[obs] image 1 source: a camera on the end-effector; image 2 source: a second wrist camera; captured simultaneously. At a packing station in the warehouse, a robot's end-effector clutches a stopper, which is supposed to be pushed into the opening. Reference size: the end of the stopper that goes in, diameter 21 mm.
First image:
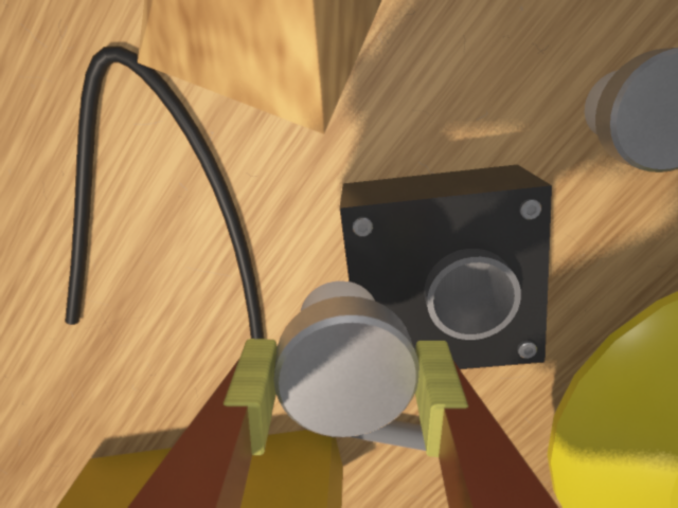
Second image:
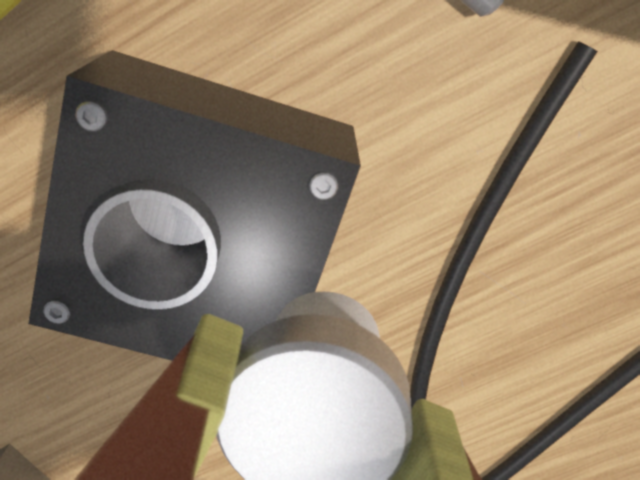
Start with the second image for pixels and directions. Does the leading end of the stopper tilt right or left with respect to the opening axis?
right

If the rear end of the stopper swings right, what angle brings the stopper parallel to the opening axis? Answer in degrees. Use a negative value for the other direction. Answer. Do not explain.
6

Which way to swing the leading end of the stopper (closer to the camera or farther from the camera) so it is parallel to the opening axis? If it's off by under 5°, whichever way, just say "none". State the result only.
none

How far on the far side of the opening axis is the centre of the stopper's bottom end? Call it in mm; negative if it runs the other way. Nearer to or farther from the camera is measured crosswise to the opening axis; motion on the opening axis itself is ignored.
5.6

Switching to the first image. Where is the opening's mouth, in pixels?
(473, 299)

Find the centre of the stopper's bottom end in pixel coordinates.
(339, 316)

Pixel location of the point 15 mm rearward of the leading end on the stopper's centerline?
(343, 349)

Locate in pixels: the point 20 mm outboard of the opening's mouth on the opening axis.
(493, 340)

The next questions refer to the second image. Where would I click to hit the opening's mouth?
(150, 252)

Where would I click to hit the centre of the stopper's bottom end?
(325, 339)

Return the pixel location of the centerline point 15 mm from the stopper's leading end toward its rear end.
(318, 386)

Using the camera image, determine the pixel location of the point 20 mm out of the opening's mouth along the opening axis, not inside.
(121, 307)

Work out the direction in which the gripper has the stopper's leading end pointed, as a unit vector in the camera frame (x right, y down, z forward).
[0.09, -0.37, 0.92]

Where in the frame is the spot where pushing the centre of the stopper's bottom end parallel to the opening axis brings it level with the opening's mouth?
(325, 315)

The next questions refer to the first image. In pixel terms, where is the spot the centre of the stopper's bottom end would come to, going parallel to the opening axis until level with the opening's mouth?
(340, 301)

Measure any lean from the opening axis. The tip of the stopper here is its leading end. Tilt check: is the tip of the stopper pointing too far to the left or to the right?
left
